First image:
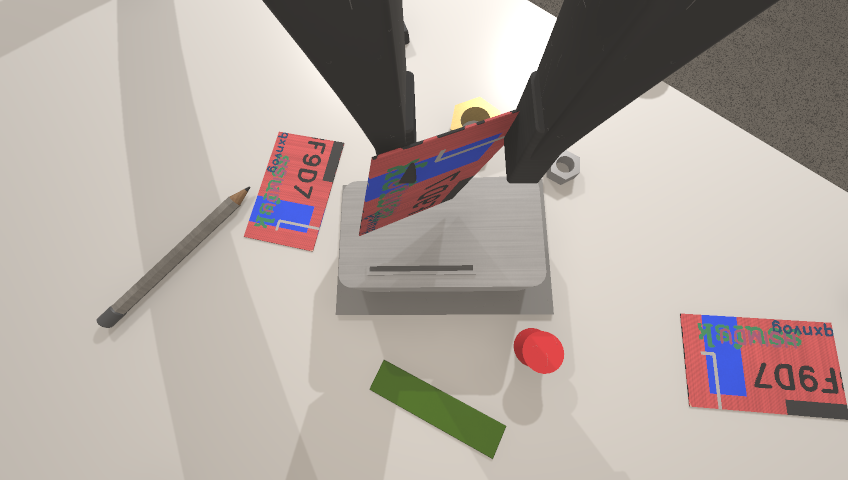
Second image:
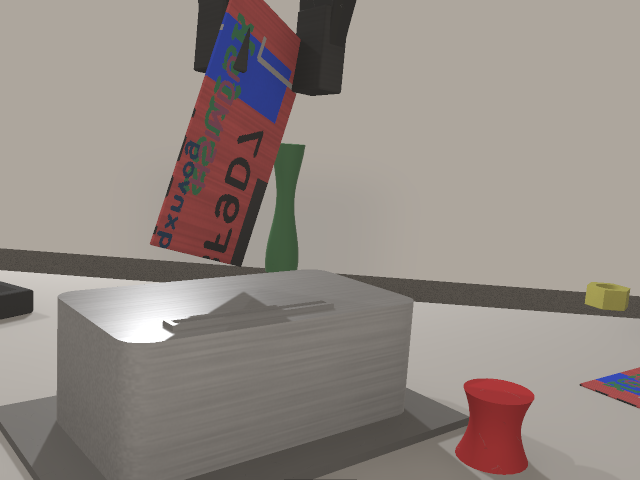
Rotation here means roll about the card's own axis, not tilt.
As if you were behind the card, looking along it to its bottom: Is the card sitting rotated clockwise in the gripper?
No
